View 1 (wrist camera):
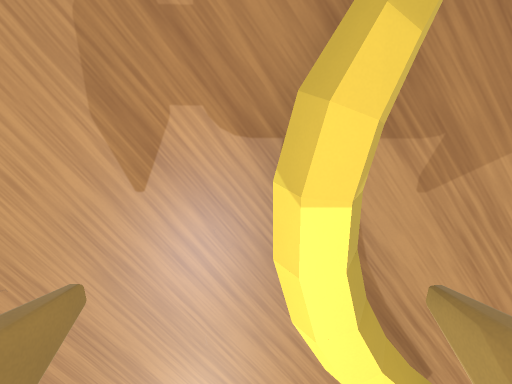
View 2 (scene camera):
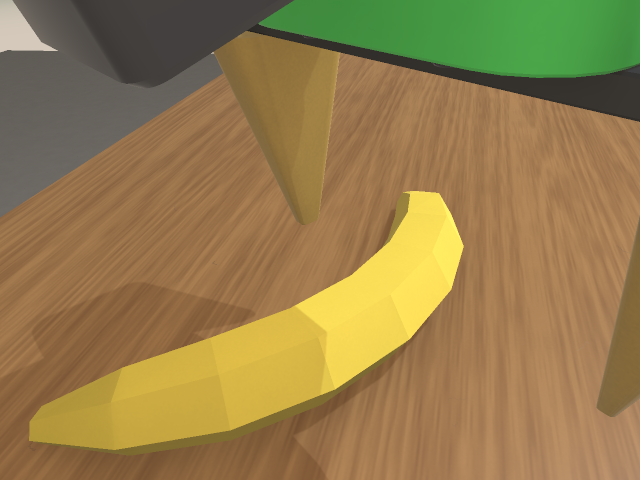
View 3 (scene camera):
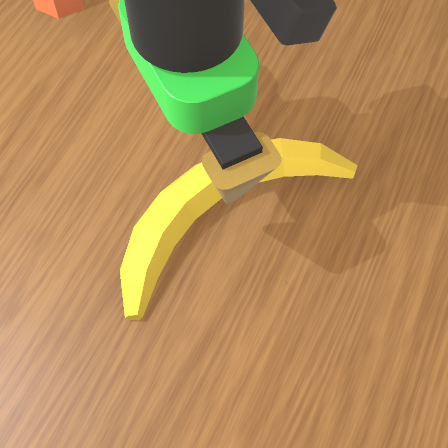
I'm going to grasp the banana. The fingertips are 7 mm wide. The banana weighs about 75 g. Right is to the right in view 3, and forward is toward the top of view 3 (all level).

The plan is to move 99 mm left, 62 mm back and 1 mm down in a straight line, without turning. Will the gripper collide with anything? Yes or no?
No
